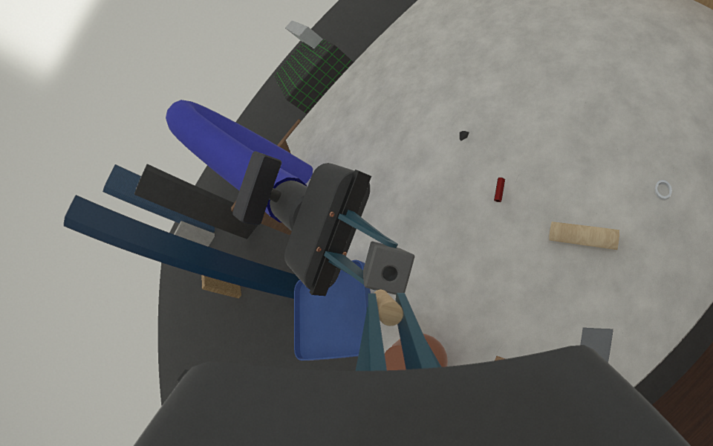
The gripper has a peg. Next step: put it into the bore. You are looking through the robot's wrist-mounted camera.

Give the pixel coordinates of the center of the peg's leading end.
[380, 297]

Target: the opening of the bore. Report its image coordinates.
[390, 274]

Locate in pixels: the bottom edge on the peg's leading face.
[380, 305]

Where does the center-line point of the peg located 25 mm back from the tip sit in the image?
[384, 303]

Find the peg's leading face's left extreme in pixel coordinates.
[372, 297]

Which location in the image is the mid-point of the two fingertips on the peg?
[385, 301]

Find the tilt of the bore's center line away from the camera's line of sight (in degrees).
10.6

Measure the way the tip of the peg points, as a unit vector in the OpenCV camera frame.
[0.01, 0.14, 0.99]

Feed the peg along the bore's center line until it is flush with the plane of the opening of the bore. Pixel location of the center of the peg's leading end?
[377, 288]

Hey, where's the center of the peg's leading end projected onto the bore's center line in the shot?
[395, 280]

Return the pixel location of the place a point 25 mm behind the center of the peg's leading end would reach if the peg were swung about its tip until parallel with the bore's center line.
[384, 309]

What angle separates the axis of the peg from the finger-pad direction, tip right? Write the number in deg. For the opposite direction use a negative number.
0.0

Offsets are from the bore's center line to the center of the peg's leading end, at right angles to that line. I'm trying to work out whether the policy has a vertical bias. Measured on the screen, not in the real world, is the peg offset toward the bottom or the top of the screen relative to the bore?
Bottom

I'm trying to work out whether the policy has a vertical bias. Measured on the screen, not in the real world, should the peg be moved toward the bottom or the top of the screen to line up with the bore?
Top

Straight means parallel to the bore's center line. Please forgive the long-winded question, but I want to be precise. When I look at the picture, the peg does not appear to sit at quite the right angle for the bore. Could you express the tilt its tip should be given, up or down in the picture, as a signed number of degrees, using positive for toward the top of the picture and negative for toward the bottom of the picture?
+6.8°

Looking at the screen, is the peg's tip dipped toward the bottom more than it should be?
Yes

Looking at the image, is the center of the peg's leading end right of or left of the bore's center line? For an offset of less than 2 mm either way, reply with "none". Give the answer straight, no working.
left

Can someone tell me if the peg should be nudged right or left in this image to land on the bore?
It should be nudged right.
